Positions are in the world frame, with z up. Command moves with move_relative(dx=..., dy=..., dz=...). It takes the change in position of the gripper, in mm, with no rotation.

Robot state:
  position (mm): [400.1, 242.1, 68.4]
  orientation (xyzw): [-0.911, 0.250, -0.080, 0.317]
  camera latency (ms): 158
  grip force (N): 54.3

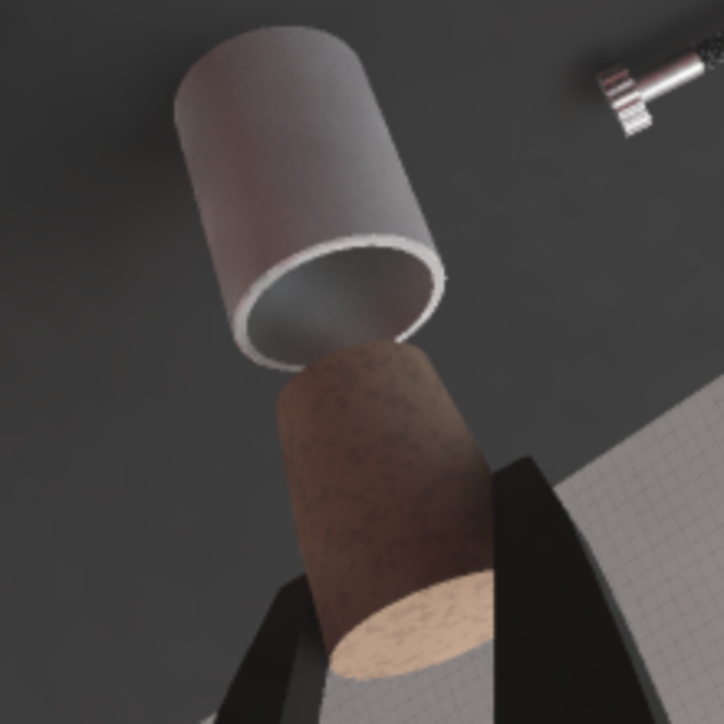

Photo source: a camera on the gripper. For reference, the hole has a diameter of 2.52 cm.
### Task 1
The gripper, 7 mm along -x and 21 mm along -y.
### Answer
move_relative(dx=-7.0, dy=-21.0, dz=0.0)
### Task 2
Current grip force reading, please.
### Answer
54.3 N
